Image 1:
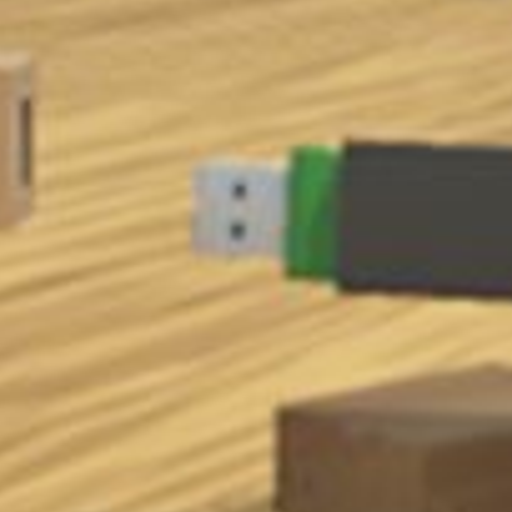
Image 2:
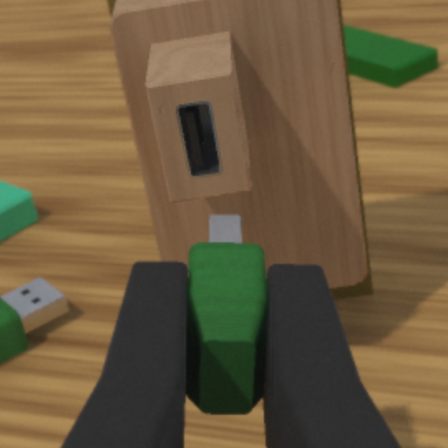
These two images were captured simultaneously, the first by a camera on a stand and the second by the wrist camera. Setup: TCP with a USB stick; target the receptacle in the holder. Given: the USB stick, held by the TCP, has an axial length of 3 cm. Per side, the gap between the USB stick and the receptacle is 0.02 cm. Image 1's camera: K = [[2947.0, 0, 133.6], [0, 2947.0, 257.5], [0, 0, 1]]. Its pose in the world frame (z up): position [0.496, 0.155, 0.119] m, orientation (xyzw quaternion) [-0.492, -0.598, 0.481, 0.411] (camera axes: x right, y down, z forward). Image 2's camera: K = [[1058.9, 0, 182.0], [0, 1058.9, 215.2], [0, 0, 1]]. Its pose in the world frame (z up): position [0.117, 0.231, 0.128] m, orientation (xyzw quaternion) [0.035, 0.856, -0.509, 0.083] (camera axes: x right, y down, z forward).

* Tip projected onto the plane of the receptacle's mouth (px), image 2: (222, 181)
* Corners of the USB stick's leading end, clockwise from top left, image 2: (209, 213), (241, 214), (238, 285), (207, 284)
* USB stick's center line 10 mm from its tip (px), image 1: (274, 212)
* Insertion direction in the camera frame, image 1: [-0.98, -0.05, 0.17]
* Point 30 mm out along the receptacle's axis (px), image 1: (257, 153)
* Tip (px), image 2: (224, 250)

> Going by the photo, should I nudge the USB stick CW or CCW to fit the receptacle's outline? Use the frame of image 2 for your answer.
Nudge it 10.9° CCW.

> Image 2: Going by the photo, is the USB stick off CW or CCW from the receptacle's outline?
It's off 10.9° CW.

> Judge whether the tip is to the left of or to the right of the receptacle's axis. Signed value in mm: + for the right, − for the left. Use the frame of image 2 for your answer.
3.7

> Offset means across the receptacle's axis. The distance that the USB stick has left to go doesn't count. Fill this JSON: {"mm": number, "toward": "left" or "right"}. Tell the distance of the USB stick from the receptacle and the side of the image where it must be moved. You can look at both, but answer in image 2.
{"mm": 3.7, "toward": "left"}
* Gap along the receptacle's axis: 22.1 mm
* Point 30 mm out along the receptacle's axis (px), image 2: (197, 232)
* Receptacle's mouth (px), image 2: (199, 140)
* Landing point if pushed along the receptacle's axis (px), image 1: (28, 200)
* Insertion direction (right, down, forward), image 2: [0.02, -0.48, 0.88]
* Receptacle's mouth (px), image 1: (25, 142)

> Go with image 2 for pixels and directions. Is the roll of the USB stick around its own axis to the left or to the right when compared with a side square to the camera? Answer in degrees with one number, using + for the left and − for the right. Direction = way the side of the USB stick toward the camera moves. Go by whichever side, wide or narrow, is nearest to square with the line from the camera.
-2.8
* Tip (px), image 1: (197, 208)
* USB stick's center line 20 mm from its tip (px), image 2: (225, 328)

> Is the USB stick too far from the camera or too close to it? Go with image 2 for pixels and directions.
Too far from the camera, by 7.5 mm.

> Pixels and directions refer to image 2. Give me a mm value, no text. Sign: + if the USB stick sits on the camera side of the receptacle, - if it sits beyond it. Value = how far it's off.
-7.5
